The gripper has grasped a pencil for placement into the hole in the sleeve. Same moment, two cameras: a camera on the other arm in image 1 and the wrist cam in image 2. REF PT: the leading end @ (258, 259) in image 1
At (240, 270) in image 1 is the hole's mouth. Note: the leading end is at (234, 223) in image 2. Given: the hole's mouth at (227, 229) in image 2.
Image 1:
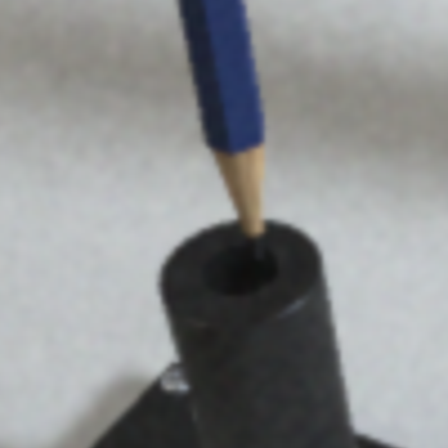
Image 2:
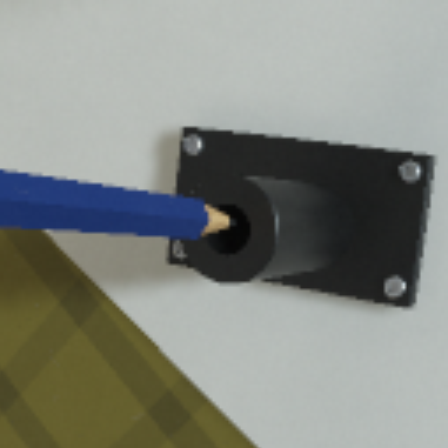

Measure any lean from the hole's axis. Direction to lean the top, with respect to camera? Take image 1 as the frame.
Toward the camera.
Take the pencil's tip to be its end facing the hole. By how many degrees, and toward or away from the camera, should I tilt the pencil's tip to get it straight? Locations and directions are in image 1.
2.7 degrees, away from the camera.
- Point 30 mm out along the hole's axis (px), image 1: (203, 108)
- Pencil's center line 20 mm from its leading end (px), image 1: (238, 148)
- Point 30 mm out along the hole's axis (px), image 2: (164, 231)
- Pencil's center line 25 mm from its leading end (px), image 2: (182, 217)
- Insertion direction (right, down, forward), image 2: [0.53, -0.05, 0.84]
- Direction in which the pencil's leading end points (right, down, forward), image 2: [0.54, 0.00, 0.84]
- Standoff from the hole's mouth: 2 mm
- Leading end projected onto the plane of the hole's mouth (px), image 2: (237, 222)
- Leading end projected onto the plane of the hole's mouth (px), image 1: (260, 267)
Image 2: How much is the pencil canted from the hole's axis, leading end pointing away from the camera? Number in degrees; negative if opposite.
-0.3
